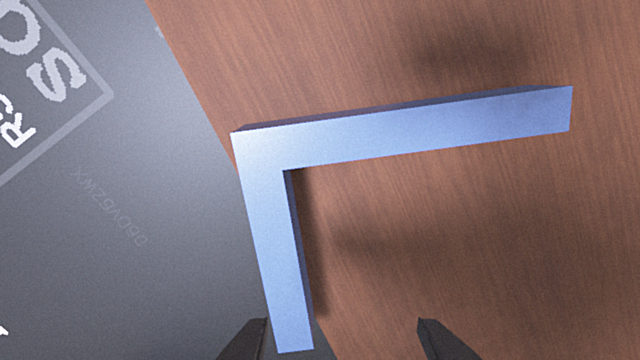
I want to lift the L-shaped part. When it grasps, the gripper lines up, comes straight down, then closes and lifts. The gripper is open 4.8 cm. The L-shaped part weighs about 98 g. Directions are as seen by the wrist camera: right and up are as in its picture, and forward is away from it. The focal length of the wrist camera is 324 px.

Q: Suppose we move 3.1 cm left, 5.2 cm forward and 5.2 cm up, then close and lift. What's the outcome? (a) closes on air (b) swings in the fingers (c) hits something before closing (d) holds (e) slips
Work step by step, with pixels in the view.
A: Open fingertips: (221, 167) and (320, 169)
Their height above the table: 0.4 cm
Way in: clear.
The fingers overlap it by 2.4 cm from their tips.
Width at the pads: 1.8 cm
Once gripped, the pads press on it about 10° from head-on.
Weight: about 98 g
Center of mass: (344, 182), 3.7 cm horizontally from the middle of where it's gripped
The pads can hold that.
Answer: d
